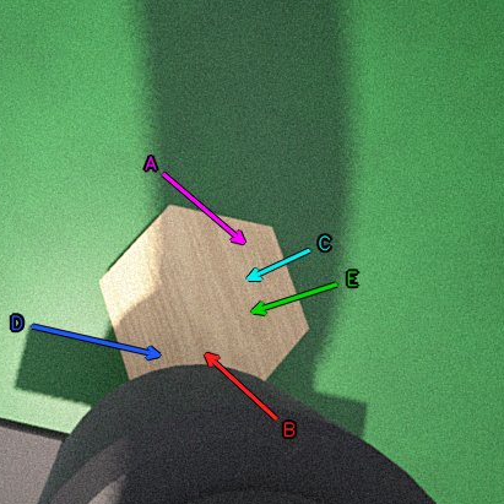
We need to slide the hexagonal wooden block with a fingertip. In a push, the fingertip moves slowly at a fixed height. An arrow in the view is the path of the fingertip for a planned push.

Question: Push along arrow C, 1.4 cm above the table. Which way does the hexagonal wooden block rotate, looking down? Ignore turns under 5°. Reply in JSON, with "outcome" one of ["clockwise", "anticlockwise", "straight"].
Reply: {"outcome": "straight"}
